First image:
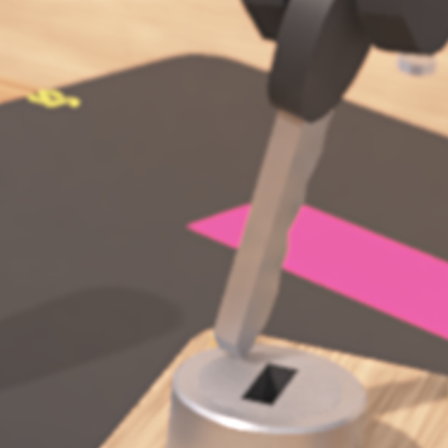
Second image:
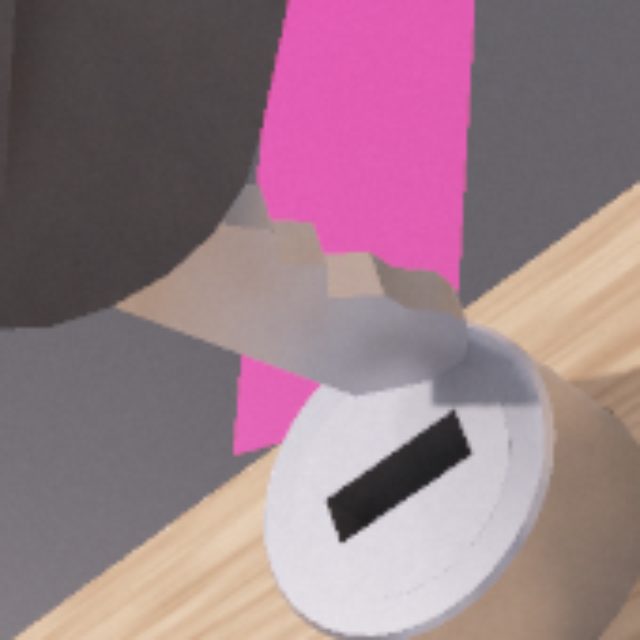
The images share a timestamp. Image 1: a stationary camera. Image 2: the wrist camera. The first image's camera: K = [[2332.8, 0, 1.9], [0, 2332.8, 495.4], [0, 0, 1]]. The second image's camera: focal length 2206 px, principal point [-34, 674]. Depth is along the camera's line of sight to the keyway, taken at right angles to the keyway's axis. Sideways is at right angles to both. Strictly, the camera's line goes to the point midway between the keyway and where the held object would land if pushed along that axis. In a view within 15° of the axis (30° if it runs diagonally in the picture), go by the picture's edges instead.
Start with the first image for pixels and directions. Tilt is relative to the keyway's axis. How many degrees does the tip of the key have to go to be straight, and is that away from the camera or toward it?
5°, toward the camera

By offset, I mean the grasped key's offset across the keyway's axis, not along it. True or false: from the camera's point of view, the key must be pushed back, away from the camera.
False

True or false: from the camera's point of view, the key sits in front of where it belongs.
False

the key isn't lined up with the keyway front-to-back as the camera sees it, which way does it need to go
forward, toward the camera

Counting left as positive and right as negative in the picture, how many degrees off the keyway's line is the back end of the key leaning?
-9°

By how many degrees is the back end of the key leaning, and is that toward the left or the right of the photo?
9°, toward the right.

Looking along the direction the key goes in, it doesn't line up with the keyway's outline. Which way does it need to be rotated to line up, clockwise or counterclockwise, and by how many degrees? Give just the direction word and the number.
counterclockwise 7

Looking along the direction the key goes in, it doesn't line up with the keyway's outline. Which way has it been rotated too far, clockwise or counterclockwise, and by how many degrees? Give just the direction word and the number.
clockwise 7

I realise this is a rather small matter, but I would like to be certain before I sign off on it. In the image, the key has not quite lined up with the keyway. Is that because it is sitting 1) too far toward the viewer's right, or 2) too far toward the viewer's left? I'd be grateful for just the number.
2
